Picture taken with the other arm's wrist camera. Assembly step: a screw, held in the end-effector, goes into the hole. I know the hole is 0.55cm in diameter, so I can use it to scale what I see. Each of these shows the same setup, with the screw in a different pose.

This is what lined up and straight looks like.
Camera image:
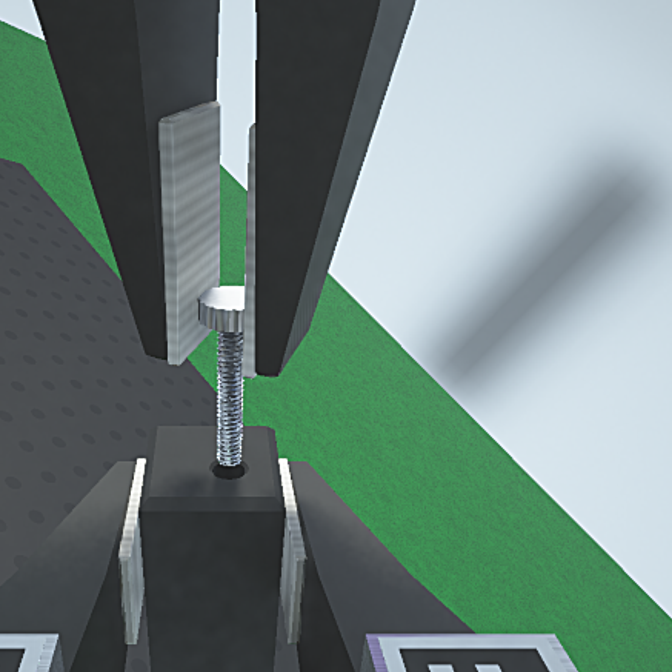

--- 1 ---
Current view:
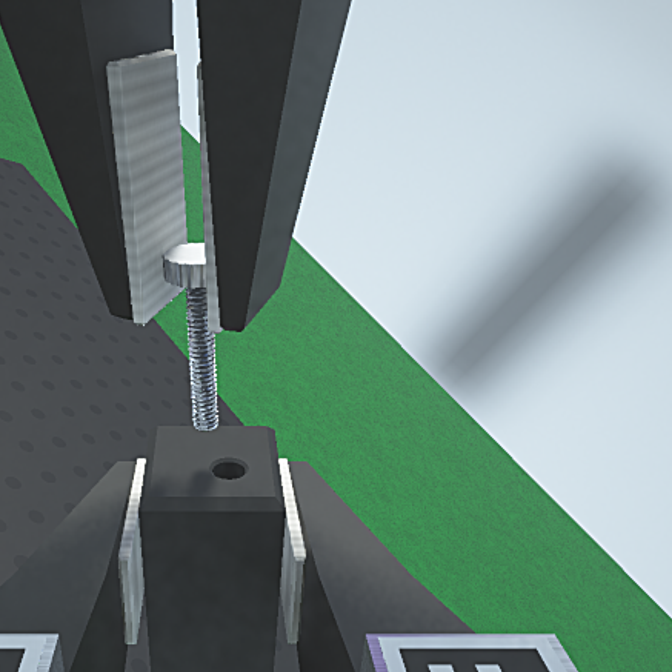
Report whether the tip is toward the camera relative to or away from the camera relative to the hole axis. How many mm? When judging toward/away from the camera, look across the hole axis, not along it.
away, 1 mm
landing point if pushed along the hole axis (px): (205, 463)

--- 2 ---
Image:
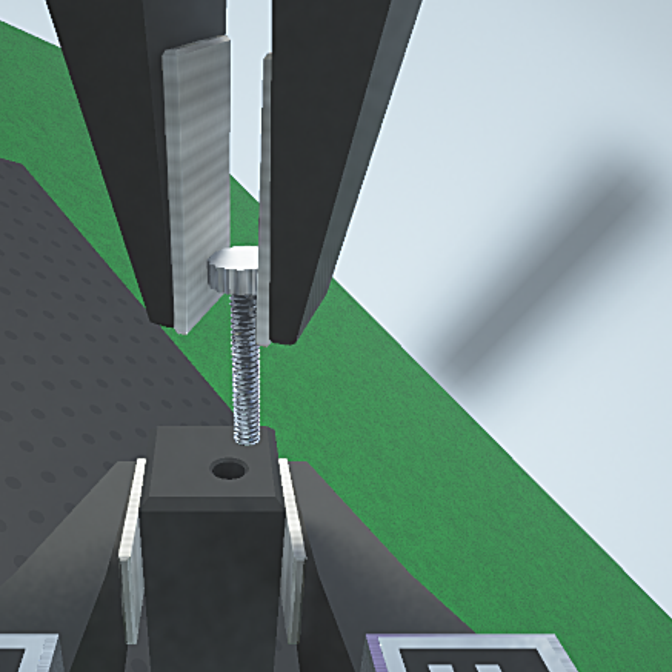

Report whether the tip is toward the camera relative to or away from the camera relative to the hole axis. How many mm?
toward, 5 mm
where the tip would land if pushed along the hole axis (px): (245, 487)
